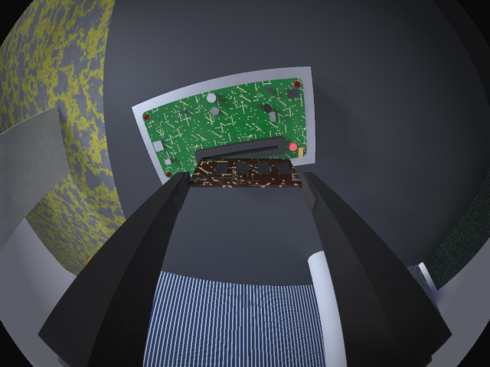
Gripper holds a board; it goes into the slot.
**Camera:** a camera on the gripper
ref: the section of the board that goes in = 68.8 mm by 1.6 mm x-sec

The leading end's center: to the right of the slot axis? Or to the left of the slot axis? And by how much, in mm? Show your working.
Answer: Leading end at (245, 159), slot at (239, 153)
Gap along the axis ≈ 25.1 mm
Pushed straight in, it lands at (245, 146)
Its miss has a component of 5.4 px to the right
Scale that way ≈ 1.12 px/mm
Offset = 5.4 / 1.12 = 4.8 mm
=> 4.8 mm right
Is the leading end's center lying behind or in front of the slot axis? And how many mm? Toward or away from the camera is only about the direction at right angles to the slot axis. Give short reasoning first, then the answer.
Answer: Leading end at (245, 159), slot at (239, 153)
Gap along the axis ≈ 25.1 mm
Pushed straight in, it lands at (245, 146)
Its miss has a component of 6.3 px toward the viewer
Scale that way ≈ 1.02 px/mm
Offset = 6.3 / 1.02 = 6.2 mm
=> 6.2 mm in front
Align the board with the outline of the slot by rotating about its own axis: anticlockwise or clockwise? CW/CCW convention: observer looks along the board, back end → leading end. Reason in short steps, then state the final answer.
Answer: Across its leading end, its midline runs from (202, 159) to (287, 159)
Matched to the slot, that would run from (203, 166) to (287, 152)
So it's rolled about 10° clockwise
=> anticlockwise
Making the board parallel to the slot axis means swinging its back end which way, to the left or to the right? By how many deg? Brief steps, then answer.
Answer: Leading end at (245, 159)
30 mm back along its center line: (245, 179)
If it were straight, that would be at (245, 180)
The difference has a component of 0.1 px to the left
At about 1.64 px/mm, that's 0.1 / 1.64 = 0.1 mm
Its back end leans asin(0.1 / 30) = 0° that way
=> 0°
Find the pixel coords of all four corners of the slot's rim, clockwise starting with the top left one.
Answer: (201, 157), (278, 145), (278, 148), (202, 161)
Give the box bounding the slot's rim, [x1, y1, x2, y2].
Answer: [201, 145, 278, 161]
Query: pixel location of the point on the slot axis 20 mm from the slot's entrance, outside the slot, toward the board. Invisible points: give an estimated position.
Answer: (238, 163)
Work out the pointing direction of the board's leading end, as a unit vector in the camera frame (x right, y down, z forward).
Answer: [0.00, -0.55, 0.84]
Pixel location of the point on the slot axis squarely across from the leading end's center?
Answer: (238, 165)
